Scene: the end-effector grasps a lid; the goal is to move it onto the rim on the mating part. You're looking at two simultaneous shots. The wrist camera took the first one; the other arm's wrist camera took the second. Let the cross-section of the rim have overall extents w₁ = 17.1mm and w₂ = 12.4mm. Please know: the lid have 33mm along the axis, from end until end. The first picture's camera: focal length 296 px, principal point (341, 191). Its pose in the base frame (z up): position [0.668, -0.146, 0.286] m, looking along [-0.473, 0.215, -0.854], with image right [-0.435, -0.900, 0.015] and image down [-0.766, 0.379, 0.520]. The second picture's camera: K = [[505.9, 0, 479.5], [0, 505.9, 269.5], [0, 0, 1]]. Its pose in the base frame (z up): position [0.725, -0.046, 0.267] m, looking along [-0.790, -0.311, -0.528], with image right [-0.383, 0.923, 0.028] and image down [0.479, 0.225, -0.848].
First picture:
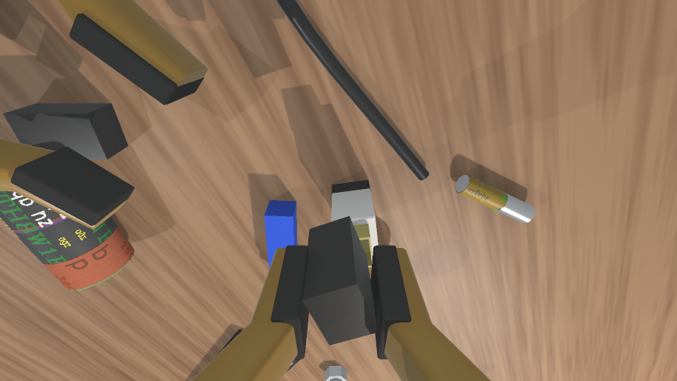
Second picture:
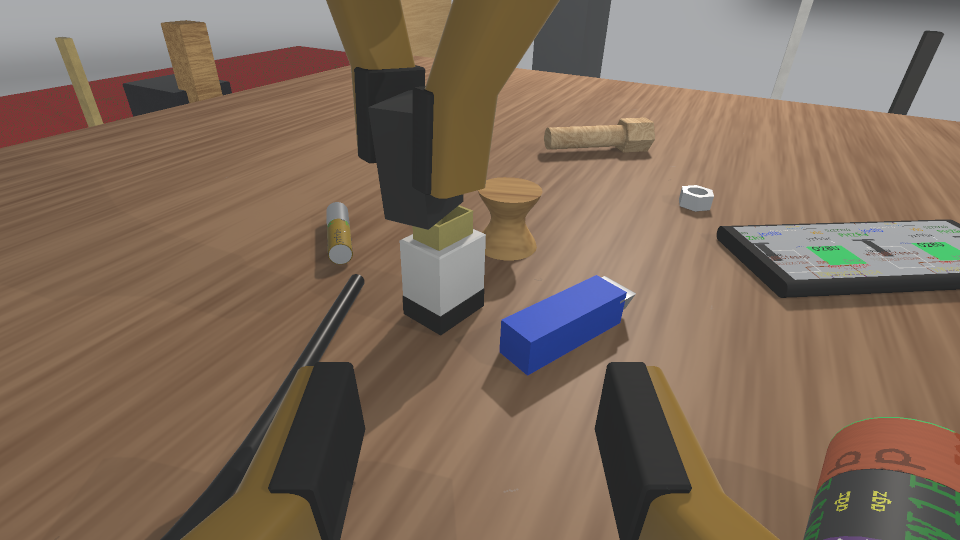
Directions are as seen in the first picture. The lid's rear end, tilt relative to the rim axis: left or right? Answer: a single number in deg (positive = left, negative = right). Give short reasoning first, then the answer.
Leading end at (338, 242)
30 mm back along its center line: (341, 307)
If it were straight, that would be at (339, 311)
The difference has a component of 2.3 px right
At about 3.44 px/mm, that's 2.3 / 3.44 = 0.7 mm
Its rear end leans asin(0.7 / 30) = 1° that way, so its leading end points left
Final answer: -1
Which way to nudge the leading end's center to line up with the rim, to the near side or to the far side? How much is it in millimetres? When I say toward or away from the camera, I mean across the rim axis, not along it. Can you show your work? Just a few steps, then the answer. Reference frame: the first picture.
The first picture: leading end at (338, 242), rim at (357, 254)
The second picture: leading end at (425, 210), rim at (443, 213)
Let g be the gap along the axis, d the offset away from the first picture's camera, and s the offset to the right in the first picture
s ≈ -7.2 mm
In the first picture it looks -4.7 mm out along the axis: 0.69 g + 0.73 d + 0.03 s = -4.7
In the second picture it looks -5.4 mm across the axis (right is positive): 0.75 d - 0.66 s = -5.4
Solving: g = 7.8 mm, d = -13.5 mm
Final answer: 13.5 mm to the far side
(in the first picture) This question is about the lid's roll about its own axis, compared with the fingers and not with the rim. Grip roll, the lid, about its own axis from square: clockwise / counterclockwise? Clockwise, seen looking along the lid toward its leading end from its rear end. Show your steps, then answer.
Across its leading end, its midline runs from (319, 248) to (358, 236)
Square in the fingers, that would run from (318, 243) to (359, 242)
So it's rolled about 20° counterclockwise
Final answer: Counterclockwise
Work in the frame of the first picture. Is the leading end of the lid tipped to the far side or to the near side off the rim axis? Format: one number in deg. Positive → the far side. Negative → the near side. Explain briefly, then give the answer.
Leading end at (338, 242)
30 mm back along its center line: (341, 307)
If it were straight, that would be at (339, 311)
The difference has a component of 4.1 px to the near side
At about 2.24 px/mm, that's 4.1 / 2.24 = 1.8 mm
Its rear end leans asin(1.8 / 30) = 3° that way, so its leading end points to the far side
Final answer: 3
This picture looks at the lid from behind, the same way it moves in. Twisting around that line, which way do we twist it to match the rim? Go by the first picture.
Clockwise.
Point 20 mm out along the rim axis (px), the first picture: (361, 292)
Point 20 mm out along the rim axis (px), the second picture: (442, 156)
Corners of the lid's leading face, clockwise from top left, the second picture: (385, 219), (422, 193), (463, 202), (428, 230)
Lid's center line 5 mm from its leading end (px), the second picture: (424, 195)
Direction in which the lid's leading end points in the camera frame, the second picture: [0.03, 0.83, 0.55]
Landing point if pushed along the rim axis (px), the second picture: (426, 232)
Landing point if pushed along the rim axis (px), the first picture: (338, 230)
